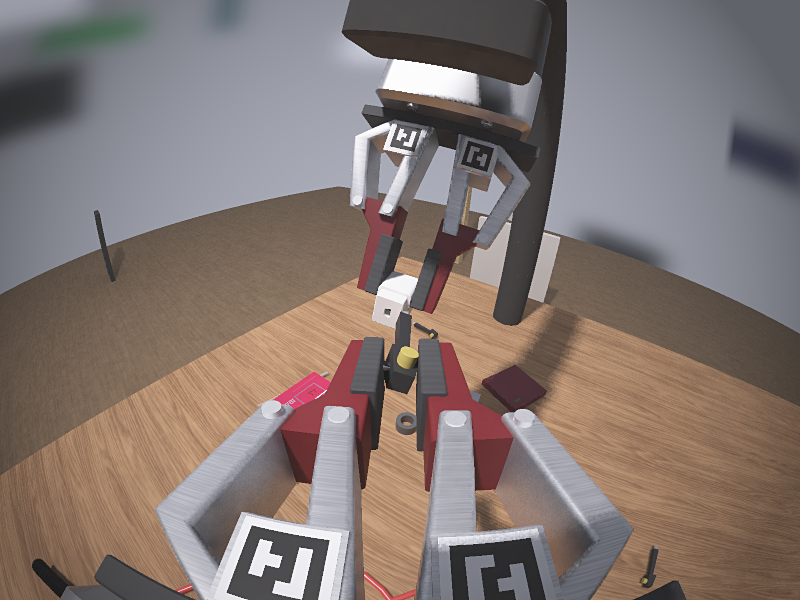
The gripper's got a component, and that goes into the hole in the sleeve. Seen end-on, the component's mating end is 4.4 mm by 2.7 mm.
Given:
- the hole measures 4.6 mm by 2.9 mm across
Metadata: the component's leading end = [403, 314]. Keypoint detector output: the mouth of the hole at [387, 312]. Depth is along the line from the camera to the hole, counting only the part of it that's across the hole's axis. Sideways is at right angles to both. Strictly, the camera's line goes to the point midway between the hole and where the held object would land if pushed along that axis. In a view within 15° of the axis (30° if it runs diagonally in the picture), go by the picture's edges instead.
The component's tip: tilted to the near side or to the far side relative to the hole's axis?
Far side

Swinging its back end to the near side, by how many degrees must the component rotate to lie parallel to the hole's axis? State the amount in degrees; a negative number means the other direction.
-13.8

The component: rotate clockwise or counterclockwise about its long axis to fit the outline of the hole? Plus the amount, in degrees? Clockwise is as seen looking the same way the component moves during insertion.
Can't tell exactly from this view: probably between 12.0° clockwise and 17.0° counterclockwise. I'd look again from closer, or from another side.

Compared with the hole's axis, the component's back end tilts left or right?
Right

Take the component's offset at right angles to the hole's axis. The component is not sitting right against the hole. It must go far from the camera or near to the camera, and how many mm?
Far from the camera, by 4 mm.

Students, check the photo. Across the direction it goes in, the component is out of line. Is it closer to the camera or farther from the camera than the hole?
Closer
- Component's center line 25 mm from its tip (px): [402, 342]
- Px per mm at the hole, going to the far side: 1.8
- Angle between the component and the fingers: 0.0°

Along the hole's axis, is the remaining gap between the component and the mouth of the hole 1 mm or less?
Yes
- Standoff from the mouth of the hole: 1 mm
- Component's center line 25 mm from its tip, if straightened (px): [384, 347]
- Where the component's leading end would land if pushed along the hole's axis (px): [404, 313]
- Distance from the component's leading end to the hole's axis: 8 mm
